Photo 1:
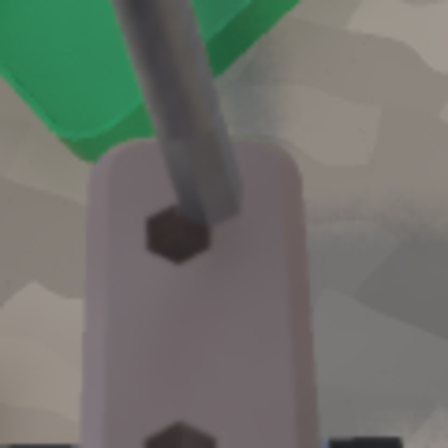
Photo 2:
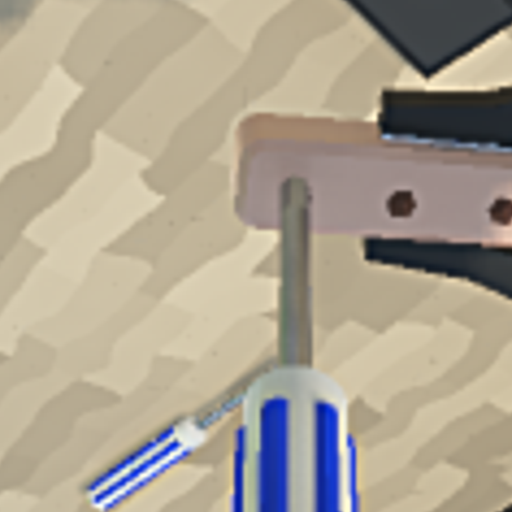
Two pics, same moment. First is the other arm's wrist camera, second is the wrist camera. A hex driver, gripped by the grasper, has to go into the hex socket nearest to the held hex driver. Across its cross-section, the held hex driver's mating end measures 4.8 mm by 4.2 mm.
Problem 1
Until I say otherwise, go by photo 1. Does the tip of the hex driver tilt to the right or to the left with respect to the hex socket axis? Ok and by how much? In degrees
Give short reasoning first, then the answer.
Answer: Tip at (214,203)
10 mm back along its center line: (186,113)
If it were straight, that would be at (213,119)
The difference has a component of 26.9 px to the left
At about 14.76 px/mm, that's 26.9 / 14.76 = 1.8 mm
Its tail end leans asin(1.8 / 10) = 10° that way, so its tip points to the right
=> right, 10 deg
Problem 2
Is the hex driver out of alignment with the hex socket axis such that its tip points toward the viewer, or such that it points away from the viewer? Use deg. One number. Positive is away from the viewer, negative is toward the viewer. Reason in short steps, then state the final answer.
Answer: Tip at (214,203)
10 mm back along its center line: (186,113)
If it were straight, that would be at (213,119)
The difference has a component of 8.2 px away from the viewer
At about 11.64 px/mm, that's 8.2 / 11.64 = 0.7 mm
Its tail end leans asin(0.7 / 10) = 4° that way, so its tip points toward the viewer
=> -4
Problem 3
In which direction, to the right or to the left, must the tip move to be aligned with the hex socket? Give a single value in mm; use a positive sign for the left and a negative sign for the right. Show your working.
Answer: Tip at (214,203), hex socket at (177,233)
Gap along the axis ≈ 2.5 mm
Pushed straight in, it lands at (214,223)
Its miss has a component of 36.6 px to the right
Scale that way ≈ 13.61 px/mm
Offset = 36.6 / 13.61 = 2.7 mm
=> +2.7
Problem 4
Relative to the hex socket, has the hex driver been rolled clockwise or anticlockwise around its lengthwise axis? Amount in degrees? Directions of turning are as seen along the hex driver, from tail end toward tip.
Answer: clockwise, 8 deg
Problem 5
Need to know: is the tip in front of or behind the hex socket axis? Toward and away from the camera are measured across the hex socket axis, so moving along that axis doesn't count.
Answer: behind
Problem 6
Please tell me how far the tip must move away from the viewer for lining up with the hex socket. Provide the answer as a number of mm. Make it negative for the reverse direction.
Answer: -0.8
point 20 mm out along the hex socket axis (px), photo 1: (170,57)
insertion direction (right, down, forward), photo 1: [0.01, 0.63, 0.78]
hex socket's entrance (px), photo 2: (297,197)
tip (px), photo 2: (295,187)
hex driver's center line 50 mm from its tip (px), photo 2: (295,368)
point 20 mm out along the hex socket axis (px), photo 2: (308,241)
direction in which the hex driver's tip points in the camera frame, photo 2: [0.00, -0.52, 0.86]
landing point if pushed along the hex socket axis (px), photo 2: (293,182)
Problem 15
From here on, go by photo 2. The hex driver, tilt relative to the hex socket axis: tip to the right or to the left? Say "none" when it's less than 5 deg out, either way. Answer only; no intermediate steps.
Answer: right
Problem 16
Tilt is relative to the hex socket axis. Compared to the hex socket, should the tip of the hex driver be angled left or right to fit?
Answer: Left.
